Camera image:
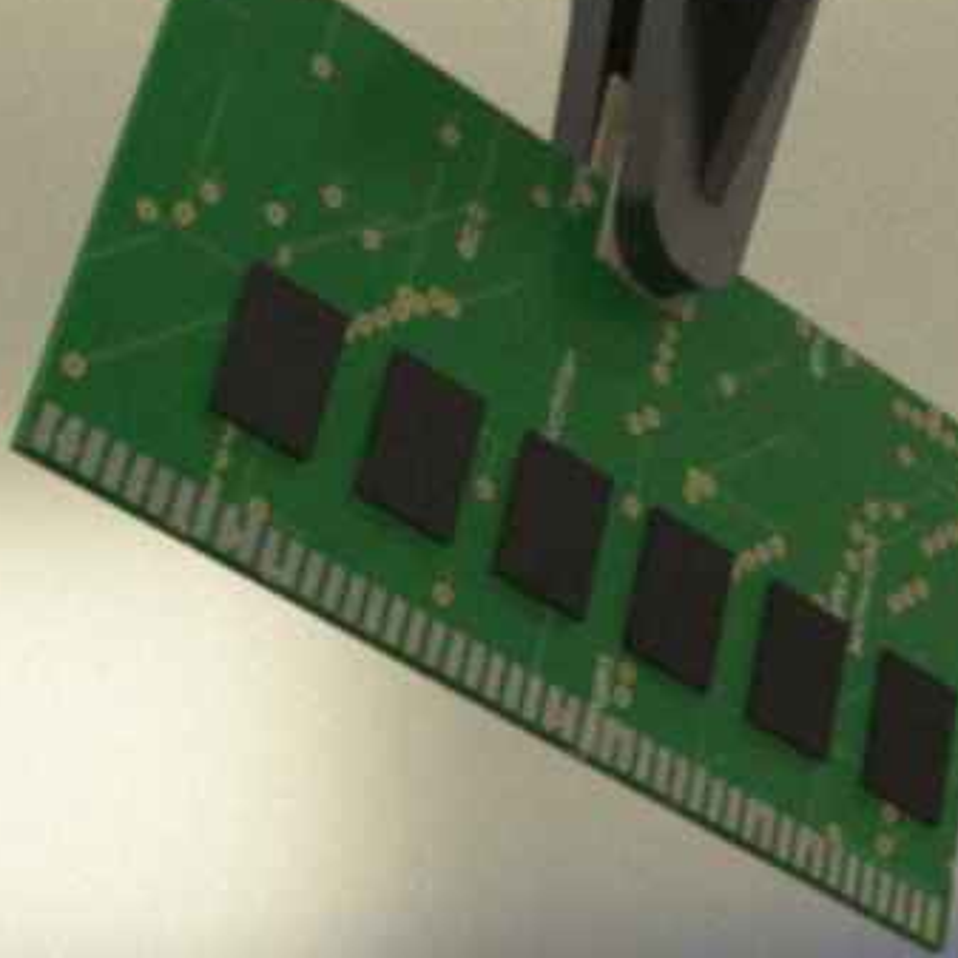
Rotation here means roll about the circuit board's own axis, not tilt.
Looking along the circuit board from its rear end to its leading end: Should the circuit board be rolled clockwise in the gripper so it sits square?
no
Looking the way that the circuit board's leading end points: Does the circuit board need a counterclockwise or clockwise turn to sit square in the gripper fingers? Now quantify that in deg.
6 degrees counterclockwise
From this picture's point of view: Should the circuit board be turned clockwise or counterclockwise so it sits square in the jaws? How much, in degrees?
6 degrees clockwise
